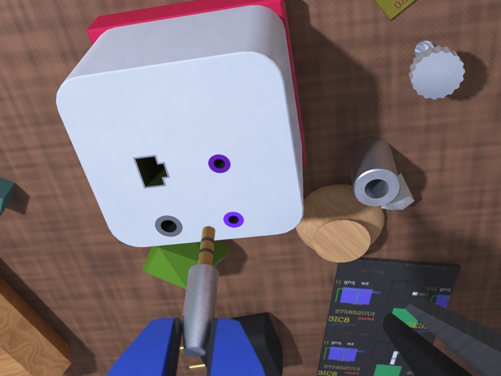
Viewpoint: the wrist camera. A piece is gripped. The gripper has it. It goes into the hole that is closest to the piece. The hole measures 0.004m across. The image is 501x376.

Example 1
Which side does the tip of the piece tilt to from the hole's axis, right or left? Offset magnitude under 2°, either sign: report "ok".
left
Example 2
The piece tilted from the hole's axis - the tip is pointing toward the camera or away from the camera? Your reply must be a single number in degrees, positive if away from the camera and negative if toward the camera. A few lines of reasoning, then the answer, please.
Tip at (209,228)
30 mm back along its center line: (196,330)
If it were straight, that would be at (192,315)
The difference has a component of 16.0 px away from the camera
At about 2.86 px/mm, that's 16.0 / 2.86 = 5.6 mm
Its back end leans asin(5.6 / 30) = 11° that way, so its tip points toward the camera
Final answer: -11
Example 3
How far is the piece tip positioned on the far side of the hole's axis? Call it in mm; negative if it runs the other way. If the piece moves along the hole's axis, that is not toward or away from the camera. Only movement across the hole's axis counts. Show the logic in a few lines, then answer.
Tip at (209,228), hole at (219,163)
Gap along the axis ≈ 43.7 mm
Pushed straight in, it lands at (225,143)
Its miss has a component of 21.1 px toward the camera
Scale that way ≈ 2.48 px/mm
Offset = 21.1 / 2.48 = 8.5 mm
Final answer: -8.5
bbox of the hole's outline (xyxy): [213, 158, 225, 168]
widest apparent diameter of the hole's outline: 12 px
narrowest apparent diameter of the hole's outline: 10 px
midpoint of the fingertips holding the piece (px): (197,322)
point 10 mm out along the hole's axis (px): (216,180)
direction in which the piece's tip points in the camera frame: [0.04, -0.74, 0.68]
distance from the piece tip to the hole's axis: 8.5 mm
